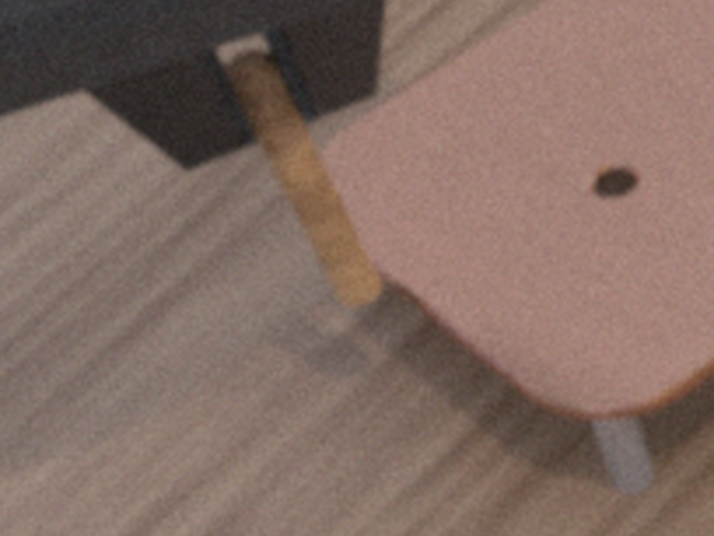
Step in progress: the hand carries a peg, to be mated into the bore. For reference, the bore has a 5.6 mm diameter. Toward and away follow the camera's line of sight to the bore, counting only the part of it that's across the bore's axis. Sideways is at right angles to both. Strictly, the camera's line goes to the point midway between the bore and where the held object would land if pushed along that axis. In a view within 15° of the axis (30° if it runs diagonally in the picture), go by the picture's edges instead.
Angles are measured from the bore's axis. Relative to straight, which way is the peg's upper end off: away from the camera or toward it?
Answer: Its upper end is off away from the camera.

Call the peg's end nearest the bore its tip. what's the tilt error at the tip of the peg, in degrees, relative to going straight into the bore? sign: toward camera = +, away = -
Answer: +11°

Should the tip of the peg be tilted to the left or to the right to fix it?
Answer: The tip should be tilted to the left.

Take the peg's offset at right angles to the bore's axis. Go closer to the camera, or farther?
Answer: Farther.

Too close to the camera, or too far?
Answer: Too close.

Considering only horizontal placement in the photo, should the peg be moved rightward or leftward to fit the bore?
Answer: It should be moved rightward.

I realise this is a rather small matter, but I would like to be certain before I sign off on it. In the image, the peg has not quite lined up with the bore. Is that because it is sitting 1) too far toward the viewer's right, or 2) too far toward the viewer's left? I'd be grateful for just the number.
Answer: 2
